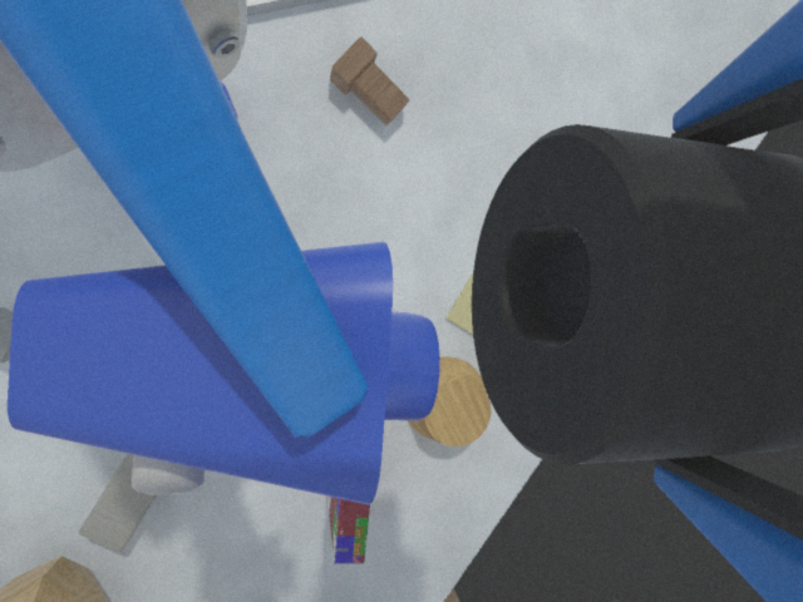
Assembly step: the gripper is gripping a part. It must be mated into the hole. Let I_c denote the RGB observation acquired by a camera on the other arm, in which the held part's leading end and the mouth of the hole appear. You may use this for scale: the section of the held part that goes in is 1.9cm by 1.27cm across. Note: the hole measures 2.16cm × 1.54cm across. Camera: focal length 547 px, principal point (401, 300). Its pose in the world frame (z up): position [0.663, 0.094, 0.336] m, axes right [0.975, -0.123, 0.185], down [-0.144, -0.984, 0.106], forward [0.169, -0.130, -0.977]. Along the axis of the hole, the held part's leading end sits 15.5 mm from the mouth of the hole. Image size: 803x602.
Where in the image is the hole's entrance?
(537, 285)
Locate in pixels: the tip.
(417, 363)
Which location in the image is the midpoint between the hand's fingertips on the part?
(316, 404)
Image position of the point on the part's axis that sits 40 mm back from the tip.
(65, 350)
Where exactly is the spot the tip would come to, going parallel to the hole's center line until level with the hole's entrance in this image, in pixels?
(525, 363)
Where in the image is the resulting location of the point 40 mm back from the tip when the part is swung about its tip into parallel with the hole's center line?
(60, 364)
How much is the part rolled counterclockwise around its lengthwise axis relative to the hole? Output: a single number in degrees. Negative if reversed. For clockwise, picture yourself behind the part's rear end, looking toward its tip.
0.2
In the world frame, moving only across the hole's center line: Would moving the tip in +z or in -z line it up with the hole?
+z
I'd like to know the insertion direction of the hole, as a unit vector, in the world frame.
[0.98, -0.19, -0.11]
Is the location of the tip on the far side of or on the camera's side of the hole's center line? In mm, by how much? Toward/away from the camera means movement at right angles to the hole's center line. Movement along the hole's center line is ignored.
Far side, 2.8 mm
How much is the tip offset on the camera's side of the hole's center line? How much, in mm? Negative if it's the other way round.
-2.8
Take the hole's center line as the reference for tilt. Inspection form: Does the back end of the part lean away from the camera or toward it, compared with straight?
The back end leans 2.4° away from the camera.
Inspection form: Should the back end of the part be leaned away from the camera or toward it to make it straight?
The back end should be leaned 2.4° toward the camera.
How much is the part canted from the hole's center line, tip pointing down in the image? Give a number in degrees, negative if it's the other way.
1.9
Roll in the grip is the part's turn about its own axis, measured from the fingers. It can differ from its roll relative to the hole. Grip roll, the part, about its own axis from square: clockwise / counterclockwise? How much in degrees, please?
Clockwise, 7.8°
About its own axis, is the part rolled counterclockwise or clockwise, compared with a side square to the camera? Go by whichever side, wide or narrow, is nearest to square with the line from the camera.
Clockwise
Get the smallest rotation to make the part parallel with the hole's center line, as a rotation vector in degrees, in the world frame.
[1, 3, 2]
